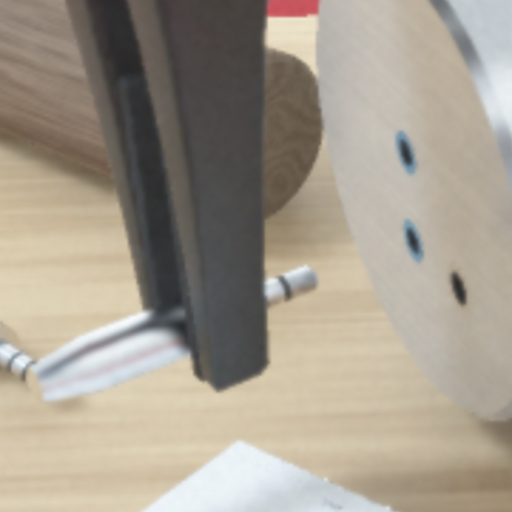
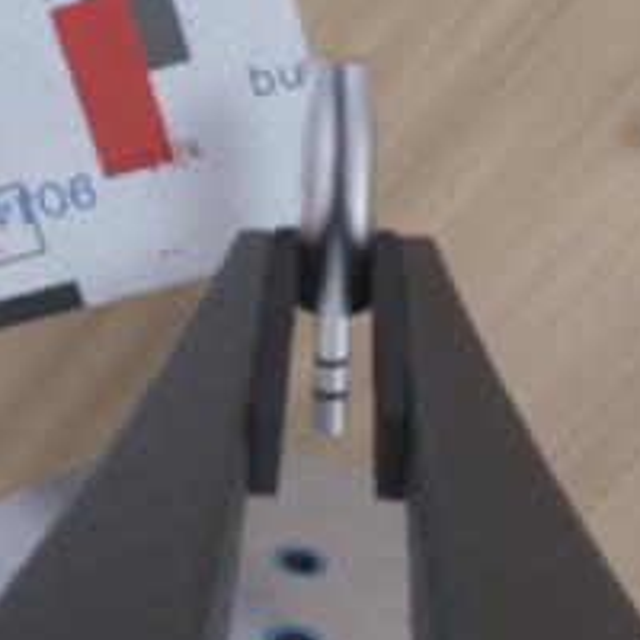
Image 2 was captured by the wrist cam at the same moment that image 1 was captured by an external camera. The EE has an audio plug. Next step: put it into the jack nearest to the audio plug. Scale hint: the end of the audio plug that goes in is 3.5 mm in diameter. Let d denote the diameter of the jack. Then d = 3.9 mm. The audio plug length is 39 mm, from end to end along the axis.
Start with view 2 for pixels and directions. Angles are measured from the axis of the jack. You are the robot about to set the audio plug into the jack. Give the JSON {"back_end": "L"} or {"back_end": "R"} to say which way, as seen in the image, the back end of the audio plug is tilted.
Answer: {"back_end": "L"}
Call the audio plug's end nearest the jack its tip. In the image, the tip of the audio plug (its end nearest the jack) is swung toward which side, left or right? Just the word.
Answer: right
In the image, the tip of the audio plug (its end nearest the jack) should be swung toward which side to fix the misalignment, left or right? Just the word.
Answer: left
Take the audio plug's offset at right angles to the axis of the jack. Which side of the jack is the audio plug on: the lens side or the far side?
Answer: the far side
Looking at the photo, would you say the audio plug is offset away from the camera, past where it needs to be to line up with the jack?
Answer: Yes
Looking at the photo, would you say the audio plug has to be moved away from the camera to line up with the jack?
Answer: No
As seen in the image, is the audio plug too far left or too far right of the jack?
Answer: Too far right
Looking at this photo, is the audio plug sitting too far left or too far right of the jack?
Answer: It's sitting too far right.
